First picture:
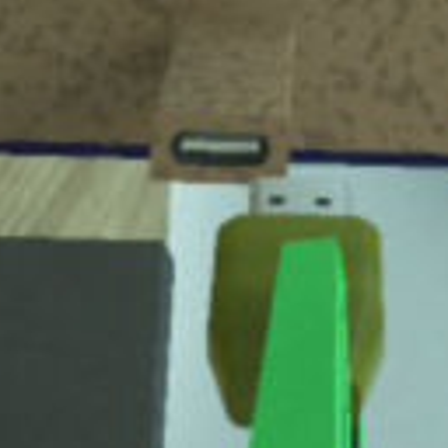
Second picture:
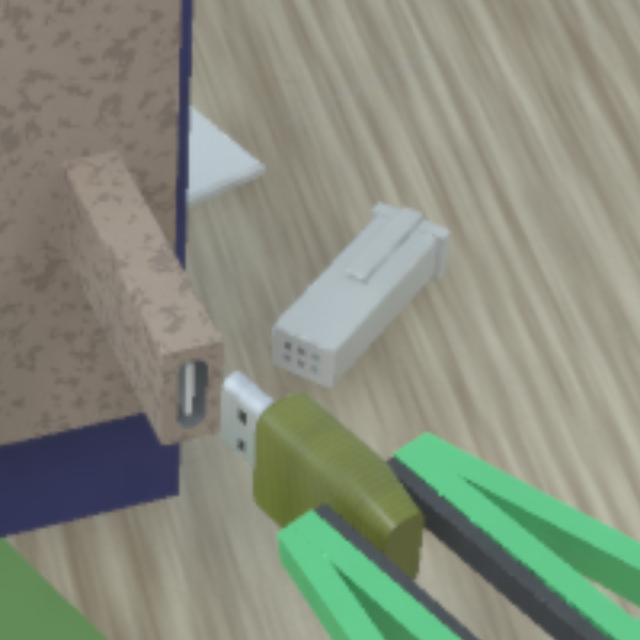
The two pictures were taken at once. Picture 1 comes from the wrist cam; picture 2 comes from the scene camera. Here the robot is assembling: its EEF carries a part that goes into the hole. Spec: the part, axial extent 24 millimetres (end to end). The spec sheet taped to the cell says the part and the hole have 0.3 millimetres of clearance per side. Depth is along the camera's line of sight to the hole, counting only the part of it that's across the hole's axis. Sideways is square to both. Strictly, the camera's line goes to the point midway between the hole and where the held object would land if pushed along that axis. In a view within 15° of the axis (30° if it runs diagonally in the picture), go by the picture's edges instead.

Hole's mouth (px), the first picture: (219, 149)
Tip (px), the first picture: (300, 188)
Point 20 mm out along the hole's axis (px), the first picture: (206, 230)
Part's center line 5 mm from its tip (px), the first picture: (299, 227)
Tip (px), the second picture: (230, 405)
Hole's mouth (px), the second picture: (192, 394)
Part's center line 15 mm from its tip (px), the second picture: (335, 497)
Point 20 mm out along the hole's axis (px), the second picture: (267, 535)
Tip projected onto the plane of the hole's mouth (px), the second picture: (193, 338)
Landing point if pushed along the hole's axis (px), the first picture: (301, 151)

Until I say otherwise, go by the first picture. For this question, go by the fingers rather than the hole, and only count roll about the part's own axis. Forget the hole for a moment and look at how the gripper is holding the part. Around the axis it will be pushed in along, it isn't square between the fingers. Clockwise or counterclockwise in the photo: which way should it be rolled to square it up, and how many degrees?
counterclockwise, 8 degrees

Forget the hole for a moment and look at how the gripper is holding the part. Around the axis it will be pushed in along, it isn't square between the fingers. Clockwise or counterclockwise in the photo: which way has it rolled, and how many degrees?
clockwise, 8 degrees

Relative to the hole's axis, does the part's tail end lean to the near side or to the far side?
Far side

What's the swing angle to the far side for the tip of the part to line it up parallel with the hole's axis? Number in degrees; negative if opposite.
18

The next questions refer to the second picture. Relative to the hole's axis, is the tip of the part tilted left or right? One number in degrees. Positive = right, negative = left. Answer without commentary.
-17

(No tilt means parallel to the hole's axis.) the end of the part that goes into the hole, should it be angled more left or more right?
right
